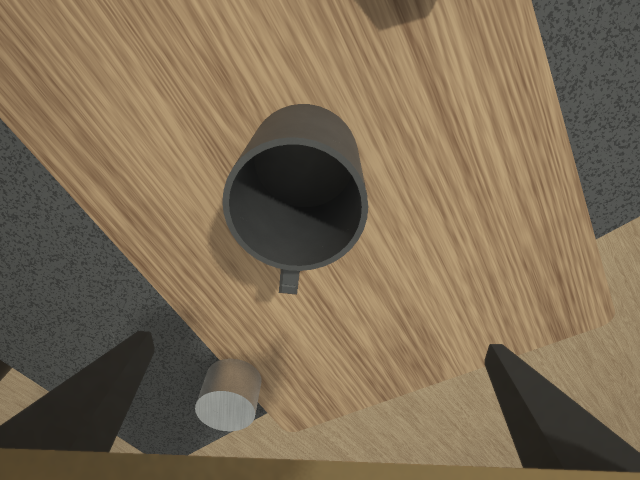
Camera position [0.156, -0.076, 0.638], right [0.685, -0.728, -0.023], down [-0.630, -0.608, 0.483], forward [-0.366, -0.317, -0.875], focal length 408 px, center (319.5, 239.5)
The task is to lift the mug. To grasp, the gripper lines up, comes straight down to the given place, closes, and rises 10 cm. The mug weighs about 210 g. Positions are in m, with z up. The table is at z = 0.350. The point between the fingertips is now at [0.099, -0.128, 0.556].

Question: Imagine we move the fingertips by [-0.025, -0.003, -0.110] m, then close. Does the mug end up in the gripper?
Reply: No

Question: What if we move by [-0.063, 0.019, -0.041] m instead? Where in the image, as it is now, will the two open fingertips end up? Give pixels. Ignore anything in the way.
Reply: [65, 328] and [289, 336]

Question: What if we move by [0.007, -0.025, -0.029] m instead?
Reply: [259, 308] and [520, 317]

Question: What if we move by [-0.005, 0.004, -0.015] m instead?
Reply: [153, 308] and [450, 319]
